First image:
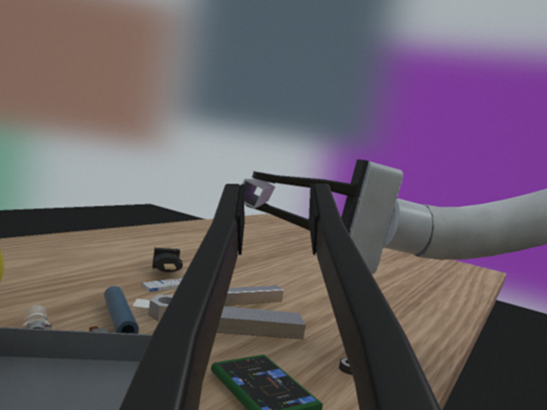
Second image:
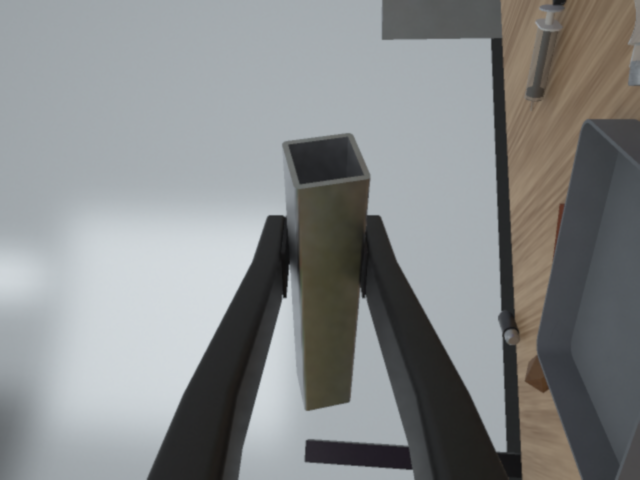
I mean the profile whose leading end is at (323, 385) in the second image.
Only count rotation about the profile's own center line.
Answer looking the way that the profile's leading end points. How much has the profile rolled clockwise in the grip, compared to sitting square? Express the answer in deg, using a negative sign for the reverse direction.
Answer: -12
